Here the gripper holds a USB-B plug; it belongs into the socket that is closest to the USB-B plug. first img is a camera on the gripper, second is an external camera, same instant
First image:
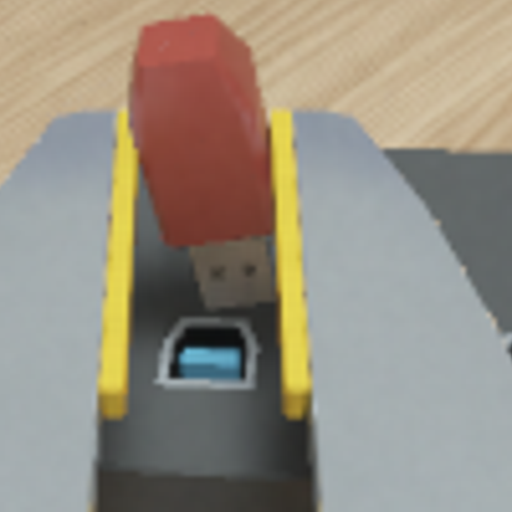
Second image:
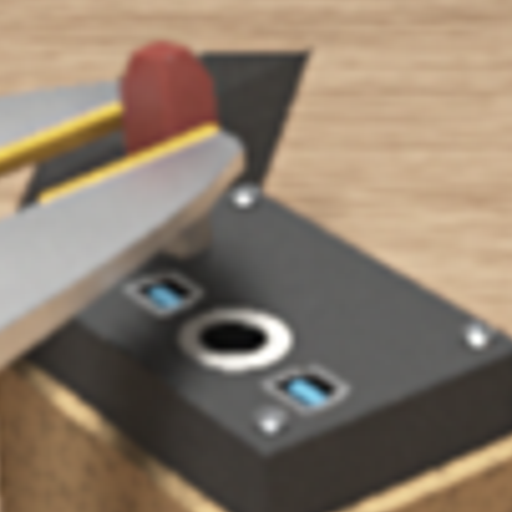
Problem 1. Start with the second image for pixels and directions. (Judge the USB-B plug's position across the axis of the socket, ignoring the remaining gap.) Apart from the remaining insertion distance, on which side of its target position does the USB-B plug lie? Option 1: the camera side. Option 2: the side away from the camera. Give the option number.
1
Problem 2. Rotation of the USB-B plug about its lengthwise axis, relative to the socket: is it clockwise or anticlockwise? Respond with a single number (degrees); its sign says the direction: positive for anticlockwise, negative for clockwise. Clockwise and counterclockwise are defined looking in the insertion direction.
6.6
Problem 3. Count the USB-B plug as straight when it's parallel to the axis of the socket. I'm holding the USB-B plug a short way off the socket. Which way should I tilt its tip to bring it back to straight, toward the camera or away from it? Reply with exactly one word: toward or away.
away
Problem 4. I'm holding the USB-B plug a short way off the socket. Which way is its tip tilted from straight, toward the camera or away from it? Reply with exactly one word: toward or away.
toward
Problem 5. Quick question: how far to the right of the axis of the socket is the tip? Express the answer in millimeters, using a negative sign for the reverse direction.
3.6
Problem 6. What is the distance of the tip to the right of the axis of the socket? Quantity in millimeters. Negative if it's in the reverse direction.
3.6
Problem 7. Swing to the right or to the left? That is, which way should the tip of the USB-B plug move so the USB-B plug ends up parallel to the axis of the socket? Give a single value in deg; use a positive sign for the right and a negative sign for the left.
-5.8
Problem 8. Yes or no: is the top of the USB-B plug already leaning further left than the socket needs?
yes
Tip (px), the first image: (242, 281)
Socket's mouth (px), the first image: (209, 352)
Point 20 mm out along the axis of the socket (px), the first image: (198, 228)
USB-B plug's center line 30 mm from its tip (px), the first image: (188, 79)
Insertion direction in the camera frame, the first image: [0.06, 0.78, 0.62]
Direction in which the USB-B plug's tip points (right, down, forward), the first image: [0.19, 0.76, 0.62]
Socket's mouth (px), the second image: (165, 292)
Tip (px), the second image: (186, 245)
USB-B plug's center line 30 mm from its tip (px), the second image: (164, 78)
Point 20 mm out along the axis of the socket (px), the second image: (163, 188)
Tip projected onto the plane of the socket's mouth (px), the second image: (187, 299)
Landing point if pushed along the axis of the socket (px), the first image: (246, 344)
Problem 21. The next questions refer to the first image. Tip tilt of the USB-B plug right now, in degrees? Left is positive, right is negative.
-7.5°
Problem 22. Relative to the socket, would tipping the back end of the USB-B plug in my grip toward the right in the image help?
Yes
